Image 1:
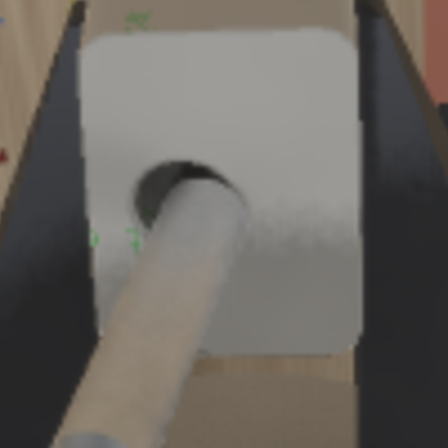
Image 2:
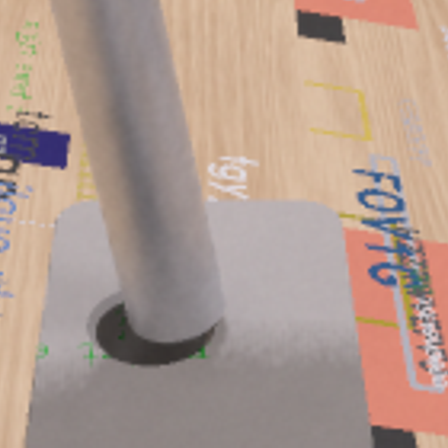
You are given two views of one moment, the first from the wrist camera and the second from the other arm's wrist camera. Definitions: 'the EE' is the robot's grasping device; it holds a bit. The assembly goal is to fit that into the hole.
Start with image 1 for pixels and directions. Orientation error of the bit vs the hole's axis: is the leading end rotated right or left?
right
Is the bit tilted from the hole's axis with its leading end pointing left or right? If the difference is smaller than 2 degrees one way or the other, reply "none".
right
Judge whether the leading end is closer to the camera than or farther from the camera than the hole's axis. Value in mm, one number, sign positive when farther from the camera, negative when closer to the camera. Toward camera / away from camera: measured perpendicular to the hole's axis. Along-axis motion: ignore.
-0.1
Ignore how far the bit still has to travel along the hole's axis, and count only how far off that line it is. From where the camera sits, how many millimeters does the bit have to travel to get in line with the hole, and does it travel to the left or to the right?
2.2 mm, to the left
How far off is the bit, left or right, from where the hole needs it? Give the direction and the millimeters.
2.2 mm right
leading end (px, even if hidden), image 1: [206, 211]
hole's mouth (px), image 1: [182, 206]
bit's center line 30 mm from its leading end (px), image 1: [129, 393]
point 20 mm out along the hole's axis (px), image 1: [174, 325]
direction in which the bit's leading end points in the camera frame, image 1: [0.31, -0.41, 0.85]
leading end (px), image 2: [178, 318]
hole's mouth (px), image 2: [151, 324]
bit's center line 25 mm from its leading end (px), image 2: [114, 41]
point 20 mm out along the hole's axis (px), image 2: [147, 104]
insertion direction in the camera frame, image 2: [0.00, 0.91, 0.41]
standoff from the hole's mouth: 0.7 mm
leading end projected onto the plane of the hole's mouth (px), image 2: [179, 325]
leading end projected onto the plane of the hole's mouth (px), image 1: [206, 207]
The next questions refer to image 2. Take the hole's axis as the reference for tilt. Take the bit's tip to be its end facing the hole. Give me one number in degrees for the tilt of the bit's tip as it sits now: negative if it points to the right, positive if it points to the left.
-11°
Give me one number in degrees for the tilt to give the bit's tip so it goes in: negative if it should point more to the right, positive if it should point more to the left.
+11°
